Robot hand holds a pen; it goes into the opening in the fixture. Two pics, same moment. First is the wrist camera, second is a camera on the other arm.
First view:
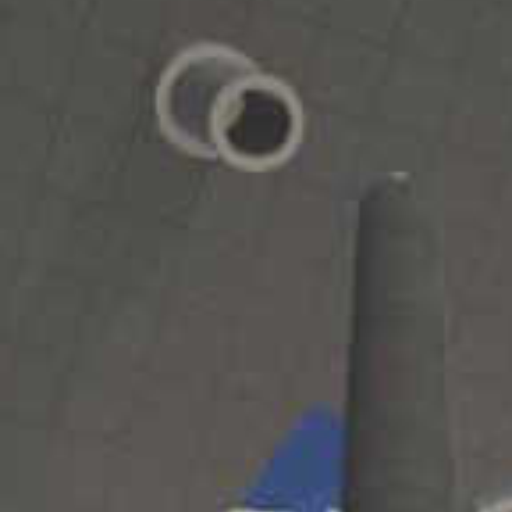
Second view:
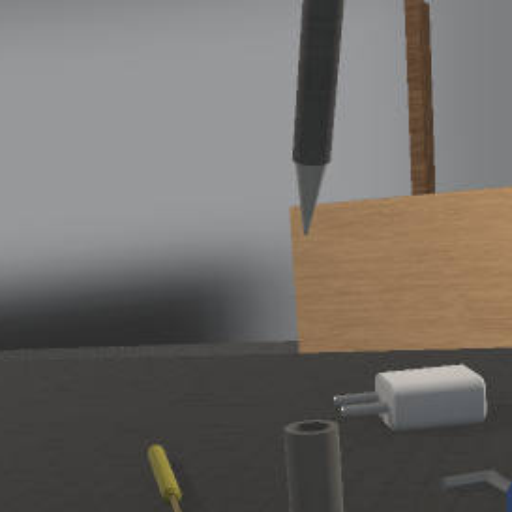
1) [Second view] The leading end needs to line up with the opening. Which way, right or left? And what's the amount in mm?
Left, 1.8 mm

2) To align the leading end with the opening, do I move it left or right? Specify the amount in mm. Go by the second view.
Left, 1.8 mm

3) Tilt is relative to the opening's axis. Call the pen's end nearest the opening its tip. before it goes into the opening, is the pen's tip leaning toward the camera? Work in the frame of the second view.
no

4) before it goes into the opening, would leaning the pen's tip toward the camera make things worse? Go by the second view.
no

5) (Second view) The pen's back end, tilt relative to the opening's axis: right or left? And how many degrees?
Right, 8 deg

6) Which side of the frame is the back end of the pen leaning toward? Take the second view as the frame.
Right

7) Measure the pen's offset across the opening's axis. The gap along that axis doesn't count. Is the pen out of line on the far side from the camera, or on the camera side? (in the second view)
On the far side from the camera, 6.9 mm.

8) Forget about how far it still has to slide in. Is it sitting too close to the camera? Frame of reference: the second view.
No
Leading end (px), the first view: [398, 175]
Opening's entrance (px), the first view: [257, 123]
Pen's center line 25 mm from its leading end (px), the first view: [398, 240]
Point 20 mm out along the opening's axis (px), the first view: [290, 138]
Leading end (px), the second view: [305, 234]
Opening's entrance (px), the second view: [311, 427]
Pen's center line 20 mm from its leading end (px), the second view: [312, 145]
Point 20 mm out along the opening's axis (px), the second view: [305, 342]
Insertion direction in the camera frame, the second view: [0.10, 0.96, 0.26]
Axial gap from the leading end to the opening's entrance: 43.4 mm
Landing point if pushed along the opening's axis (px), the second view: [318, 419]
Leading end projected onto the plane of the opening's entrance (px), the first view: [309, 135]

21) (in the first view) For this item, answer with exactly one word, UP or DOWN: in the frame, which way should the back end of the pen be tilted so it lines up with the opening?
UP

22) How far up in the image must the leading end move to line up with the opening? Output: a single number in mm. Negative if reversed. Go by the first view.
1.8
